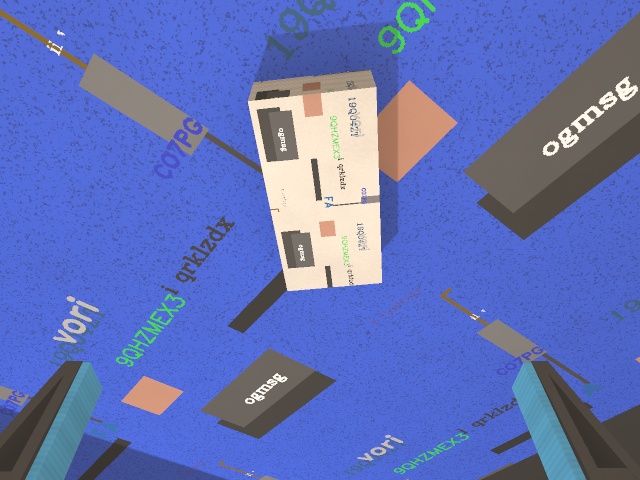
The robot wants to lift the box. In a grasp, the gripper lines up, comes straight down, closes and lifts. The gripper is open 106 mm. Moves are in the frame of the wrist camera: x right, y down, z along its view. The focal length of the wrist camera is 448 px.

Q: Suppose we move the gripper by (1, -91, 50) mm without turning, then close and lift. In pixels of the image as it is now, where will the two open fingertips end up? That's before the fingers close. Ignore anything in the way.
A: (167, 81) and (458, 84)

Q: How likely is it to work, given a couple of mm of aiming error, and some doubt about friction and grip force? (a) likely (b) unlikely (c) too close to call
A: a

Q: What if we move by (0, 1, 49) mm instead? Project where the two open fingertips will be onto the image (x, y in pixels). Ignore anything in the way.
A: (164, 335) and (458, 335)

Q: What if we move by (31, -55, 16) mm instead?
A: (235, 164) and (599, 167)
